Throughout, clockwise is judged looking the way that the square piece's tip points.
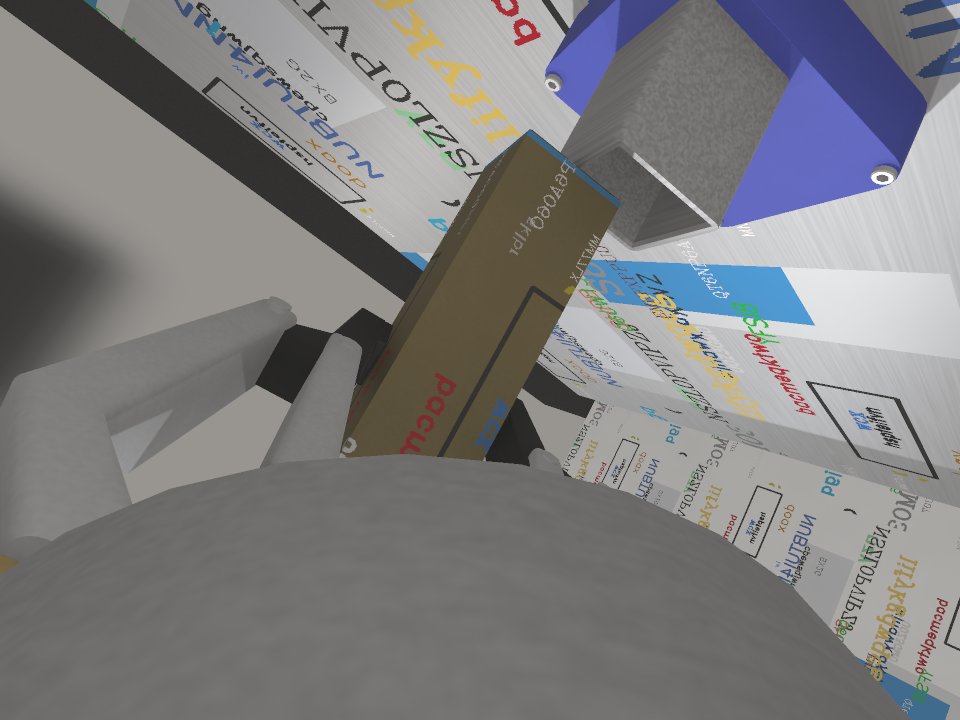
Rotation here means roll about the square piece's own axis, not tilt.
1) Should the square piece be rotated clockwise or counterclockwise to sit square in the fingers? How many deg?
counterclockwise, 6.6°
